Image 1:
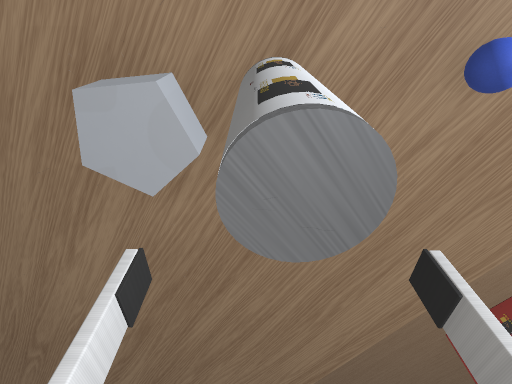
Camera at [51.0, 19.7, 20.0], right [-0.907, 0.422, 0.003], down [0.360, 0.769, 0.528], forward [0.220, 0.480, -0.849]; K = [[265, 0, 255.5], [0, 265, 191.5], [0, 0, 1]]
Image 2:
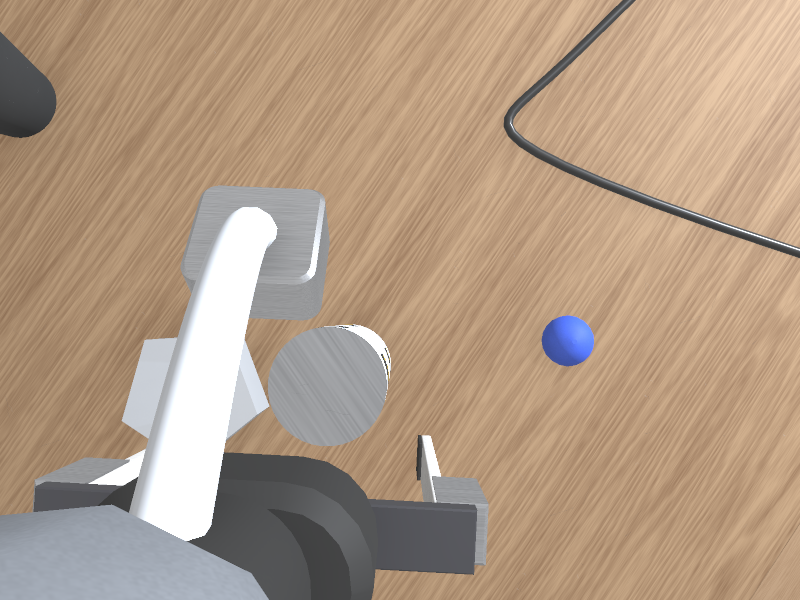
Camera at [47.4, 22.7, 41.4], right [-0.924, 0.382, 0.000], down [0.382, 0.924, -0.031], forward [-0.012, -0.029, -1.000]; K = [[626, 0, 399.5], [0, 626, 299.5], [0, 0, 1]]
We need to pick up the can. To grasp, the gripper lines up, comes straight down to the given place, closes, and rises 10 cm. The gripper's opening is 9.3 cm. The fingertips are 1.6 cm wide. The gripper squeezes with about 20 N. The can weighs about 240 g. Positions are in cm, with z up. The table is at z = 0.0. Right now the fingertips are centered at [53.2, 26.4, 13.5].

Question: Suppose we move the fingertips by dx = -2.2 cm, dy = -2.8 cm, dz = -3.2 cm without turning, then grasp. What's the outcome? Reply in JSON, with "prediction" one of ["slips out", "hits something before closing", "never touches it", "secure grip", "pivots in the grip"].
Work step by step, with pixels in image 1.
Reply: Open fingertips: [178, 135] and [421, 137]
Their height above the table: 10.2 cm
Way in: clear.
The fingers overlap it by 3.2 cm from their tips.
Width at the pads: 5.2 cm
Once gripped, the pads press on it head-on.
Weight: about 240 g
Center of mass: [283, 127], 0.8 cm horizontally from the middle of where it's gripped
The pads can hold that.
Answer: {"prediction": "secure grip"}

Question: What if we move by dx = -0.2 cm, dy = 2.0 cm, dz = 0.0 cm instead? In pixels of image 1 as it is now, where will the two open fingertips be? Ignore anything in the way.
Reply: [184, 294] and [427, 295]

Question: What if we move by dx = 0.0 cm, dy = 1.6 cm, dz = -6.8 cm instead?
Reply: [203, 193] and [359, 194]
